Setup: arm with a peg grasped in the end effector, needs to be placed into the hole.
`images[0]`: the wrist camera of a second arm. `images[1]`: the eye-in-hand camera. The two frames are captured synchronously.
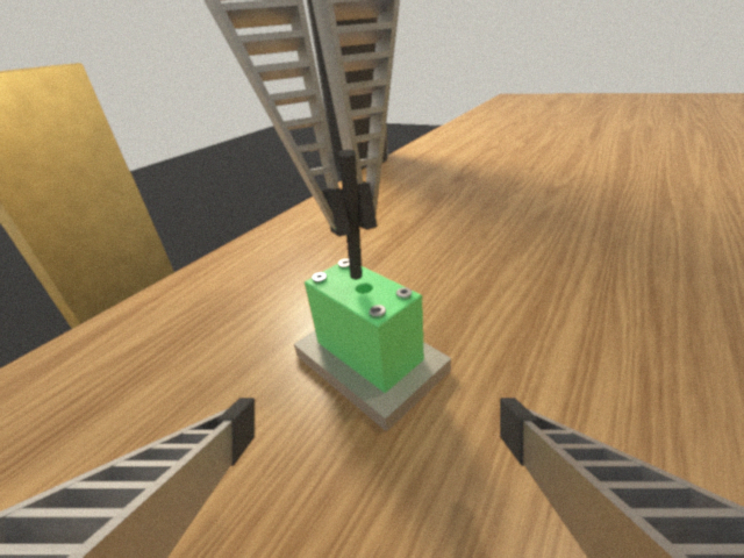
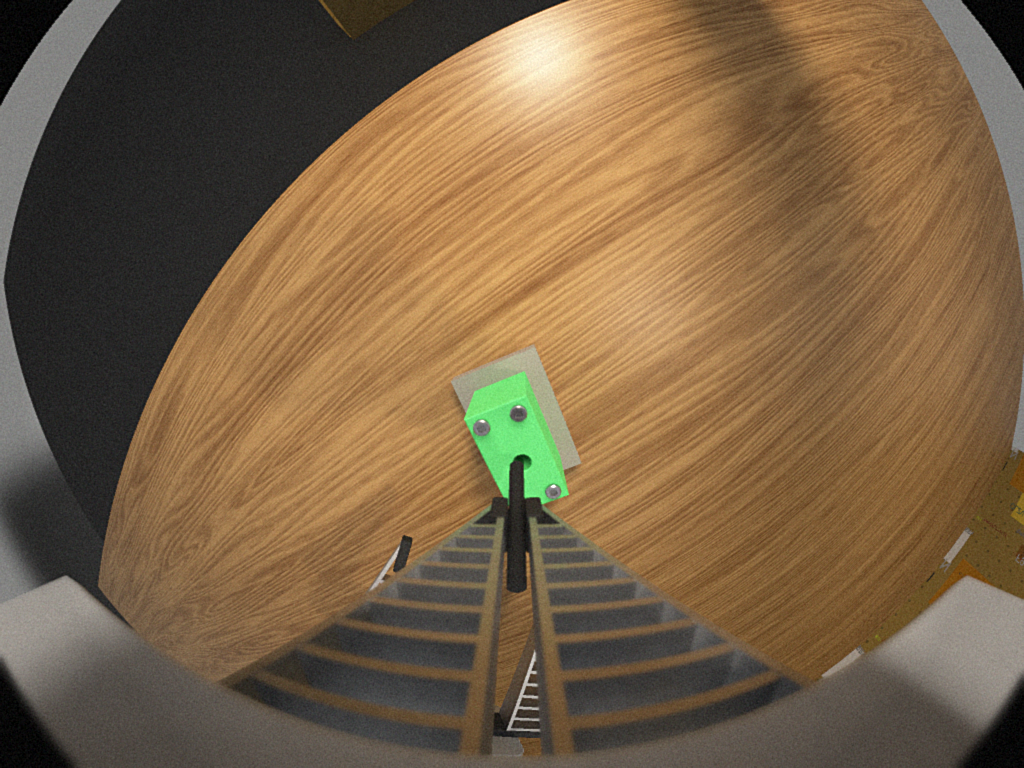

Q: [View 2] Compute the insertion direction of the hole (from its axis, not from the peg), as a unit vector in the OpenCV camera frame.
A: [0.00, -0.26, 0.96]
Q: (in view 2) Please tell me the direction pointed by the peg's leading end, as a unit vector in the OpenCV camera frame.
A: [0.00, -0.42, 0.91]
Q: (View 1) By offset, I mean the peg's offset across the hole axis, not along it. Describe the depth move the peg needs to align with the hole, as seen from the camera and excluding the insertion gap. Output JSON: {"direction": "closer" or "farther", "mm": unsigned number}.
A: {"direction": "closer", "mm": 1.2}
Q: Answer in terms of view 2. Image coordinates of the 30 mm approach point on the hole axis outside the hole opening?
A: [523, 504]
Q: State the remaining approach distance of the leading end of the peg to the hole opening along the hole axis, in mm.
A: 6.3 mm
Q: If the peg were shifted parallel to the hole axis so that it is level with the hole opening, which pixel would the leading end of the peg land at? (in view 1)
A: [357, 287]
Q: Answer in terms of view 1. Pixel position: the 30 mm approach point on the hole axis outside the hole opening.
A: [356, 227]
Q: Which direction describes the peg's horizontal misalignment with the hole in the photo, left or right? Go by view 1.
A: Left
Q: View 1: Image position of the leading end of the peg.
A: [356, 275]
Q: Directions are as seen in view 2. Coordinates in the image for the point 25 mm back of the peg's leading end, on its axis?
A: [516, 511]
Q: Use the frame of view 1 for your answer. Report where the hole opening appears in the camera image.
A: [364, 288]
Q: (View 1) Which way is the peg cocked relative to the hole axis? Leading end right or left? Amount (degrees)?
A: 3 degrees left
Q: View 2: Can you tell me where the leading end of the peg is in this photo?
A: [516, 466]
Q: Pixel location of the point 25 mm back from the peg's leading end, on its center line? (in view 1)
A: [352, 228]
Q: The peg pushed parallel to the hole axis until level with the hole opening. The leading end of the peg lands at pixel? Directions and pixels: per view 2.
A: [516, 459]
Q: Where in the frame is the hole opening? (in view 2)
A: [522, 463]
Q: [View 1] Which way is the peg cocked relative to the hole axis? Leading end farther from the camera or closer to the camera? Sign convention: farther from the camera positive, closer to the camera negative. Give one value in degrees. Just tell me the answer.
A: 9
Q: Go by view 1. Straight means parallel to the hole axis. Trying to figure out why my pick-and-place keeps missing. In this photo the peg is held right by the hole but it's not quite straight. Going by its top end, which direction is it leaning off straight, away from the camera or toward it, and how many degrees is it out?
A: Toward the camera, 9°
